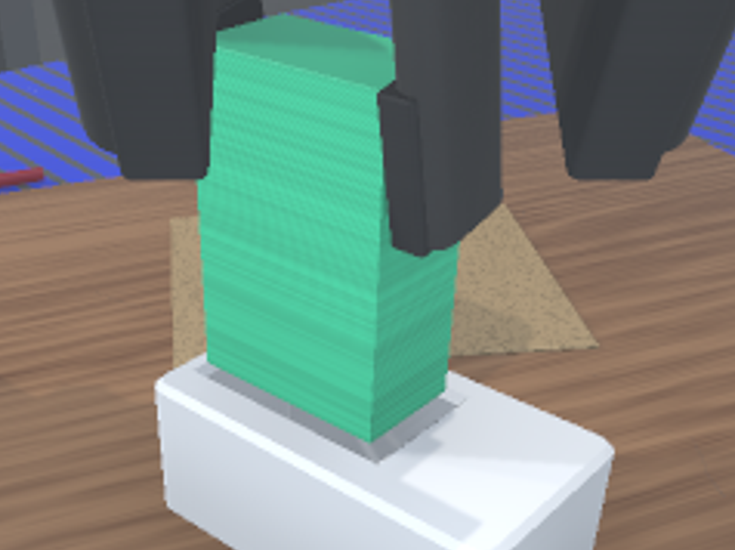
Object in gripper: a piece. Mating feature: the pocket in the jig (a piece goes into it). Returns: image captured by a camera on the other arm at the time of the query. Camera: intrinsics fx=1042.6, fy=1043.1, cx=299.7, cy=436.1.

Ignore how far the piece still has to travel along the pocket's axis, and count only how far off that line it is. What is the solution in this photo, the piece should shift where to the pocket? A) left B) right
B
